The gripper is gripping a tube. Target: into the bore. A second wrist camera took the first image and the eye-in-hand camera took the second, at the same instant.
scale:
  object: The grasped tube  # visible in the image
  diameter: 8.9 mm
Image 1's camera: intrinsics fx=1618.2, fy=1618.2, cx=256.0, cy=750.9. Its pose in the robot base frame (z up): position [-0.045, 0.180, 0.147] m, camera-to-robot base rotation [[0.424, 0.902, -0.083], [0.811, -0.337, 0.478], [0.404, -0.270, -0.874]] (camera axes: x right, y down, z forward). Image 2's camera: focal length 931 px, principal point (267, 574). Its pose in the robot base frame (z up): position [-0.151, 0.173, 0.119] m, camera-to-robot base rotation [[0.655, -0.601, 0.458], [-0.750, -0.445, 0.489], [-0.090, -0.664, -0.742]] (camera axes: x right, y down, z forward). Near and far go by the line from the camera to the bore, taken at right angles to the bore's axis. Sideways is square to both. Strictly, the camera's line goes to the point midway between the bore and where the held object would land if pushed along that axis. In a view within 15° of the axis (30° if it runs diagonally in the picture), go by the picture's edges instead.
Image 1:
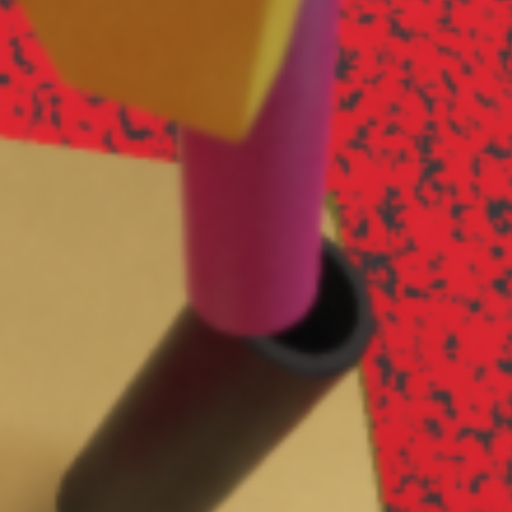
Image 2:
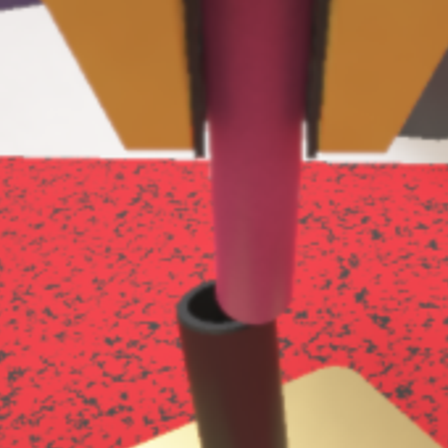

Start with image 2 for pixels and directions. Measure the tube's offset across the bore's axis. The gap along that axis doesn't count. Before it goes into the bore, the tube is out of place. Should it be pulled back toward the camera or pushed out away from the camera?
Pushed out

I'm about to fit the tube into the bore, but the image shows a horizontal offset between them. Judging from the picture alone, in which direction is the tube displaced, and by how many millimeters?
Right, 3.8 mm.

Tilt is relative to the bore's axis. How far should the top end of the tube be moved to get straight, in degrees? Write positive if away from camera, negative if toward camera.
+23°

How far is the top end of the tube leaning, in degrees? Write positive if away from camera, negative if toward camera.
-23°

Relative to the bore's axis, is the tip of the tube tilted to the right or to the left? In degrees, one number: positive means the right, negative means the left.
-4

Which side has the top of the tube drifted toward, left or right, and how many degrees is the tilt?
Right, 4°
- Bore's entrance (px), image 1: (300, 295)
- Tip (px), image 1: (250, 278)
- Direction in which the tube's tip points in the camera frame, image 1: [-0.02, 0.34, 0.94]
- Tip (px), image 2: (254, 291)
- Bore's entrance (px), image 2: (224, 302)
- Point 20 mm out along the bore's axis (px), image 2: (200, 136)
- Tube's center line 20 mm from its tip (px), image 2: (255, 160)
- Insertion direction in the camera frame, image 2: [0.09, 0.66, 0.74]
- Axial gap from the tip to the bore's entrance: 0.0037 m
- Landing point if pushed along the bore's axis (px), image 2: (258, 319)
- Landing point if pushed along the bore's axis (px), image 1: (228, 307)
